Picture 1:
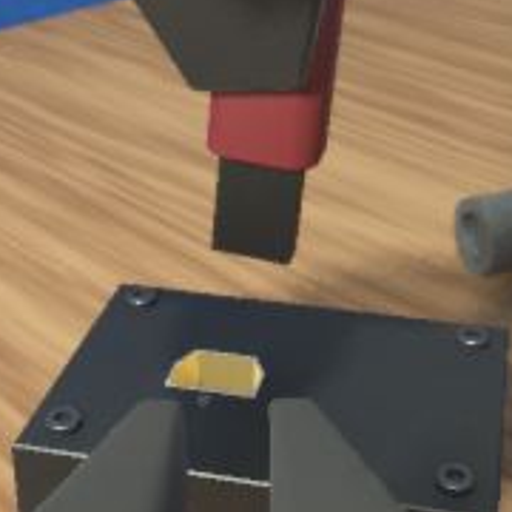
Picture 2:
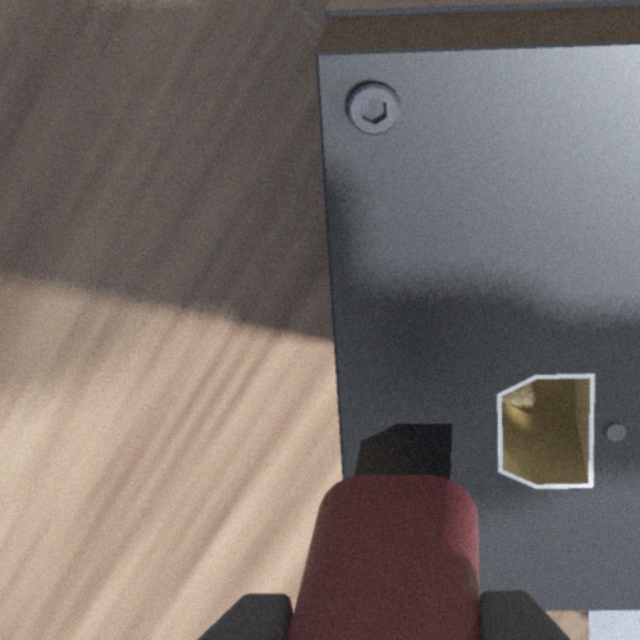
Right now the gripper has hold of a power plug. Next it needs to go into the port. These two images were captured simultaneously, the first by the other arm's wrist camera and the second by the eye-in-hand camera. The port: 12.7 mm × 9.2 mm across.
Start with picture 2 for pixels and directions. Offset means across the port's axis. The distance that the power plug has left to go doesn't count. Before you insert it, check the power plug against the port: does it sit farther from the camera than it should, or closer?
Closer

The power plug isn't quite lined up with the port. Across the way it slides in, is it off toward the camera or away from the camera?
toward

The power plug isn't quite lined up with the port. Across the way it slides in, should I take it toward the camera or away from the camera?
away

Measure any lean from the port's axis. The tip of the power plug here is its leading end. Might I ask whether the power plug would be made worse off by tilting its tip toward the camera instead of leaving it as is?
No

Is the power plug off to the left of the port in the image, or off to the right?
It's off to the left.

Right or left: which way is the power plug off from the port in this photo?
It's off to the left.
